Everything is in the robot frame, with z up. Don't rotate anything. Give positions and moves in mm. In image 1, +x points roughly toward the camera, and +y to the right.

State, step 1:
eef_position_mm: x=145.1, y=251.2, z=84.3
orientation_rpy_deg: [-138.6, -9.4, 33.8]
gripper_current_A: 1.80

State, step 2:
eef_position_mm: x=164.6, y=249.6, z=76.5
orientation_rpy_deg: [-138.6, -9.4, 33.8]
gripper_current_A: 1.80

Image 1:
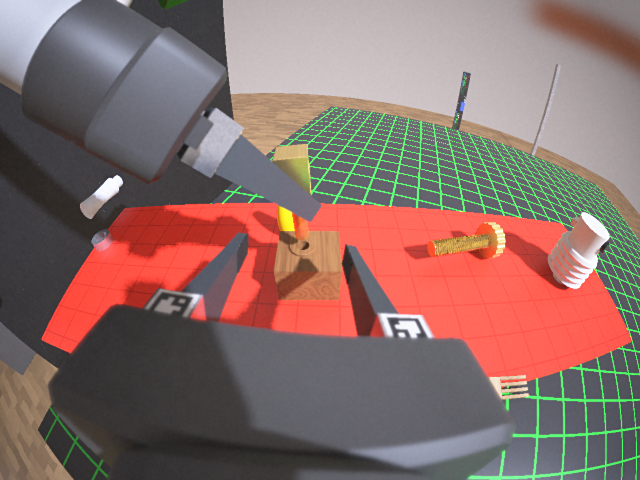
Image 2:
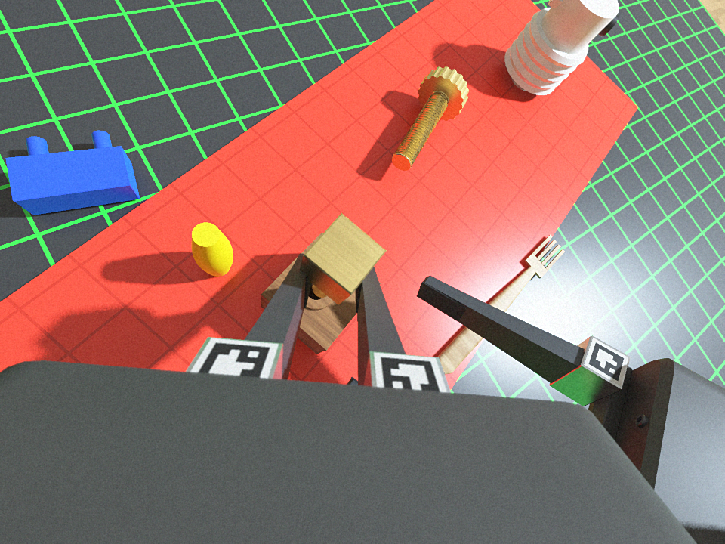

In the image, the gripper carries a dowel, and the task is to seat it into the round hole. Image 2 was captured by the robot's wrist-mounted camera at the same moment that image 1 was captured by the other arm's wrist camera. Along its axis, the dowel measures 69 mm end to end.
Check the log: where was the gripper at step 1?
x=145.1, y=251.2, z=84.3

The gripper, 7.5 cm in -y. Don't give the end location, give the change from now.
x=0.0, y=-75.0, z=0.0

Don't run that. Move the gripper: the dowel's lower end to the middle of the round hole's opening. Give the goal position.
x=162.7, y=249.3, z=66.2
